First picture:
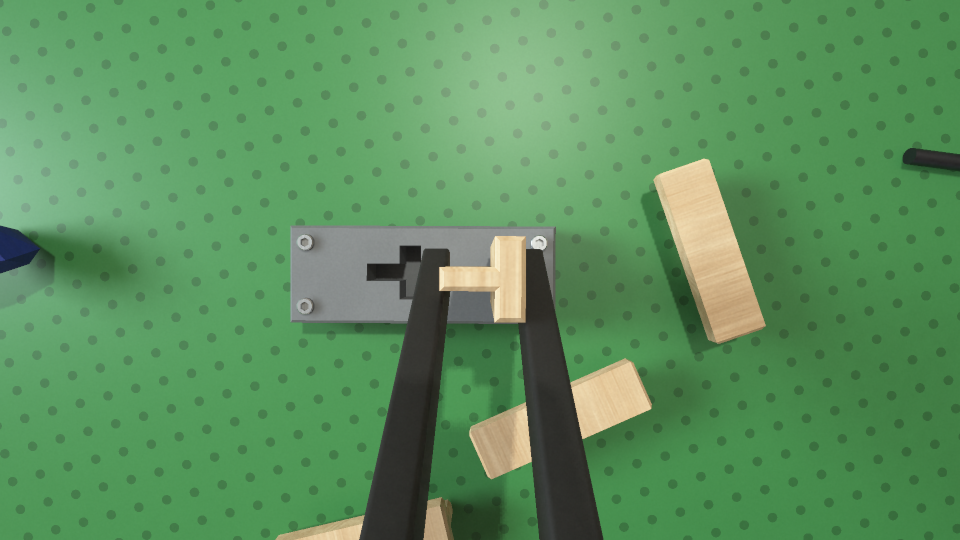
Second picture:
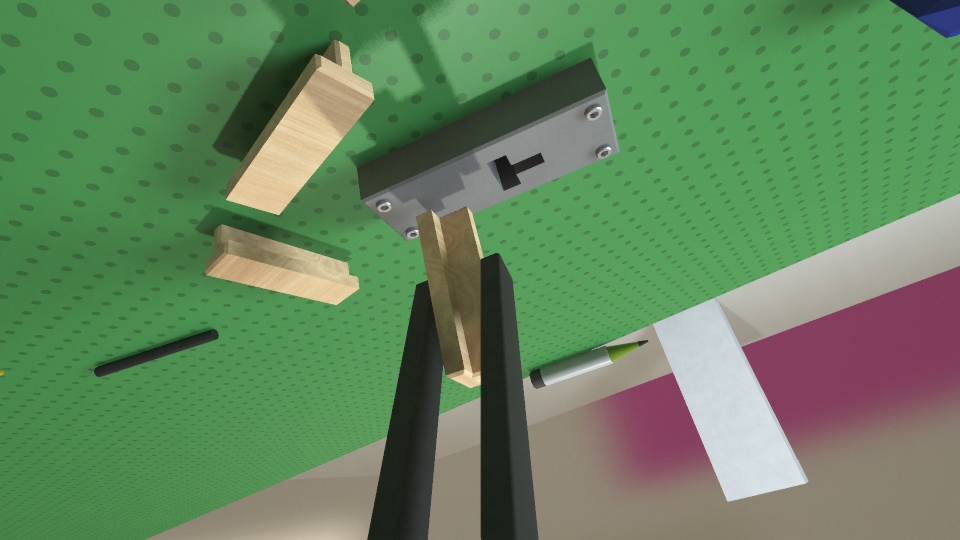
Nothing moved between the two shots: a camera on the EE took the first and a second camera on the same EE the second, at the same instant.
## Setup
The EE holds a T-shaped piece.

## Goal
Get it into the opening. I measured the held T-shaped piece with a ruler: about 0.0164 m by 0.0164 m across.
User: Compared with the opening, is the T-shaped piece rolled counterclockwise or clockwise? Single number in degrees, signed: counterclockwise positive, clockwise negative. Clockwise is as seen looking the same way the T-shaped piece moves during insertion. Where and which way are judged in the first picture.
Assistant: 0.0
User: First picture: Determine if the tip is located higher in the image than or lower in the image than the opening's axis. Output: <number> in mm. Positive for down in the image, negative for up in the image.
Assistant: 0.4
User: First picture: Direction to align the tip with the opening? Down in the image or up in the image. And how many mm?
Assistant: Up, 0.4 mm
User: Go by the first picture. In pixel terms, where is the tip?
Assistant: (482, 274)
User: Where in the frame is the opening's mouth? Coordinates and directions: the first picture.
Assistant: (393, 272)
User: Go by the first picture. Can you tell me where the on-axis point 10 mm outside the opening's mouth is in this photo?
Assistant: (387, 272)
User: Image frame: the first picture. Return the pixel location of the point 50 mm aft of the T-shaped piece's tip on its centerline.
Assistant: (482, 278)
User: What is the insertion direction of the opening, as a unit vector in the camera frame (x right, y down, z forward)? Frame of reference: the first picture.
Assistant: [0.01, -0.01, 1.00]
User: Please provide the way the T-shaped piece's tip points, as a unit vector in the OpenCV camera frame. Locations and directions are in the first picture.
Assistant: [0.01, -0.01, 1.00]
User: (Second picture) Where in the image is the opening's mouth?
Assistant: (518, 167)
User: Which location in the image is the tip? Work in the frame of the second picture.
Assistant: (447, 216)
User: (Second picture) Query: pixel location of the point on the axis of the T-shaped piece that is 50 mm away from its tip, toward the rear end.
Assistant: (478, 352)
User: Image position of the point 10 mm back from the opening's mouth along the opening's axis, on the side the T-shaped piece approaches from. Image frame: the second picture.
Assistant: (526, 190)
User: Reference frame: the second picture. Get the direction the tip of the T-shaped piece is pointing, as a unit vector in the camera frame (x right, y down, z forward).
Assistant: [-0.21, -0.85, 0.48]
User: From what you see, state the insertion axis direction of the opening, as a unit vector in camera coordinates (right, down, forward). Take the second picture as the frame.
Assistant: [-0.21, -0.85, 0.48]
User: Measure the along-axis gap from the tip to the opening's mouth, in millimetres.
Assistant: 7.5 mm
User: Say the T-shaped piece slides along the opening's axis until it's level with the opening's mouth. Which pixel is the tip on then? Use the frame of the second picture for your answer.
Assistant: (443, 199)
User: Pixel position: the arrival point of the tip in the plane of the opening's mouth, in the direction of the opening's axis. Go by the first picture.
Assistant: (482, 273)
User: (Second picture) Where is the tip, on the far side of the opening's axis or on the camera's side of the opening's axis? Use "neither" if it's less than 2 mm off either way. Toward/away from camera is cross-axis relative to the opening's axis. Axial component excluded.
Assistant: Far side
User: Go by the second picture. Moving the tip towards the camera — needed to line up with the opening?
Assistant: Yes
